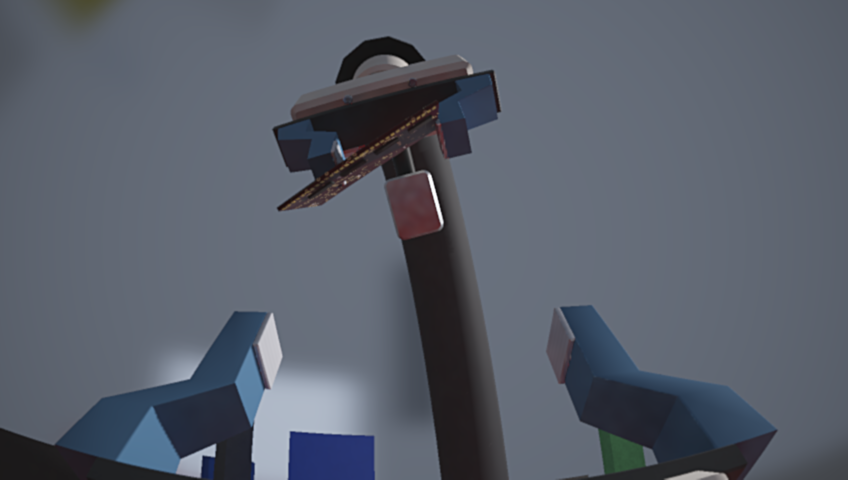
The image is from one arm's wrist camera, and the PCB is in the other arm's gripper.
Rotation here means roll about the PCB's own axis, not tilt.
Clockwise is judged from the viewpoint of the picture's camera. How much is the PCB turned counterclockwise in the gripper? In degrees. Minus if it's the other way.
19
